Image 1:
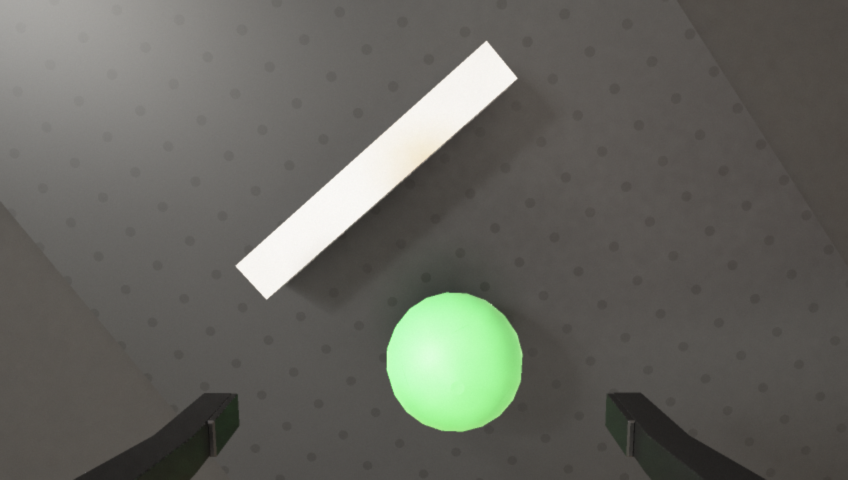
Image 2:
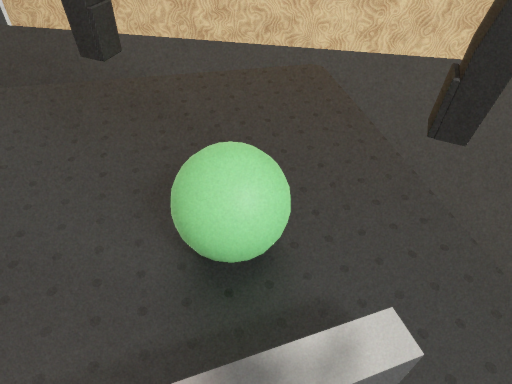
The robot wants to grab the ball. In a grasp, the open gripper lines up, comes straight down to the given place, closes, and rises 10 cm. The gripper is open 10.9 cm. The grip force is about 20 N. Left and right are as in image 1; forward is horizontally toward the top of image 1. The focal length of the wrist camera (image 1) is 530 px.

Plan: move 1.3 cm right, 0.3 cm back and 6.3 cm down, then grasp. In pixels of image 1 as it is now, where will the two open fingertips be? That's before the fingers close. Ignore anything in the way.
(325, 347) and (587, 346)

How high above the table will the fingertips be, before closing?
3.2 cm

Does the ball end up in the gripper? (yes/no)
yes

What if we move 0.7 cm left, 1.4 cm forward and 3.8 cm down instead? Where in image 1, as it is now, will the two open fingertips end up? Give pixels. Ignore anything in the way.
(255, 326) and (553, 325)

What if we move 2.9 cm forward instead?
(234, 316) and (609, 315)
